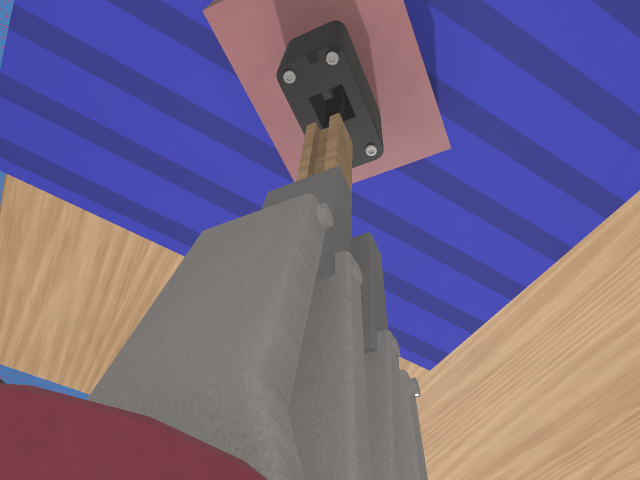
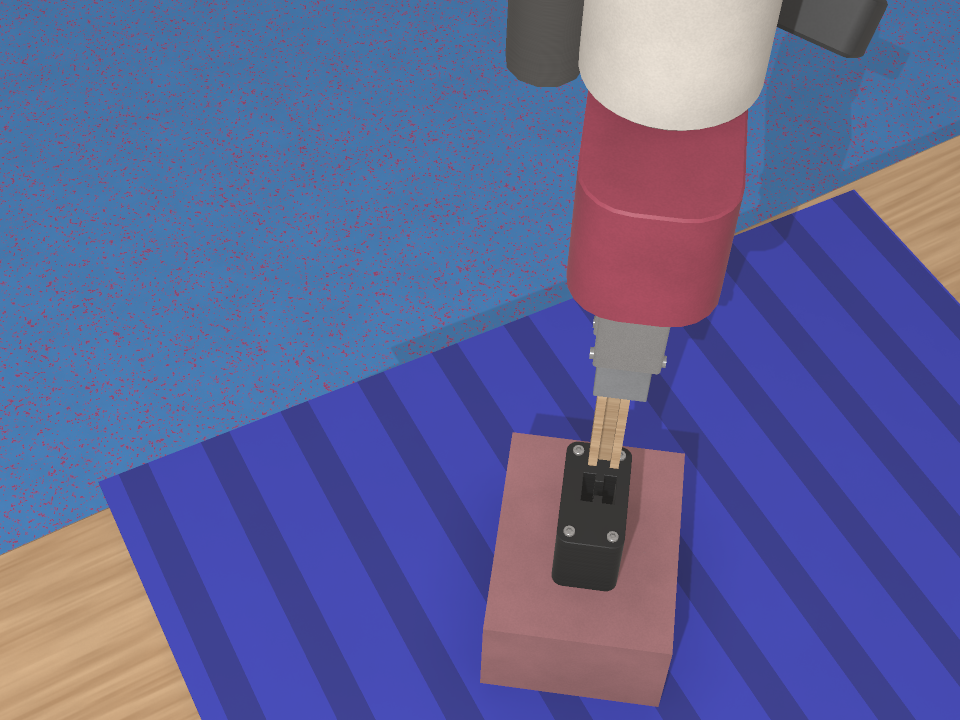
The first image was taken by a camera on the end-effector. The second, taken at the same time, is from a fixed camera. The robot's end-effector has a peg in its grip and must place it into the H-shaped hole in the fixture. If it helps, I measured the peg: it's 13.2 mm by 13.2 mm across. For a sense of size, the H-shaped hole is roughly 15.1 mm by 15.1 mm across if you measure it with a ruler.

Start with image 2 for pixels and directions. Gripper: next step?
It's lined up and straight, so slide it straight in.
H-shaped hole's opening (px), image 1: [332, 107]
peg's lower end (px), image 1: [329, 134]
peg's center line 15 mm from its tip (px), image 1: [328, 152]
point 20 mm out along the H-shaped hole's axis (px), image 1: [330, 126]
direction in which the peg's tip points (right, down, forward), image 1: [0.06, -0.59, 0.80]
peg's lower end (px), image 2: [604, 454]
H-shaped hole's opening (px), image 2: [598, 488]
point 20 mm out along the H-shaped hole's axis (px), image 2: [602, 463]
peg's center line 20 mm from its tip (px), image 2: [608, 427]
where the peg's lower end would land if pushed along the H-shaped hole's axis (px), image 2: [599, 488]
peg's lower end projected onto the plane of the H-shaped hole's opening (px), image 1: [332, 107]

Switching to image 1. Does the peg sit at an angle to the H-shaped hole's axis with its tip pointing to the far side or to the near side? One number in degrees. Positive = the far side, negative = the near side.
0

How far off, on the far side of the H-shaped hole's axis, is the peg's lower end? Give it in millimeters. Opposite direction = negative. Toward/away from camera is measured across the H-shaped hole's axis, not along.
0.0
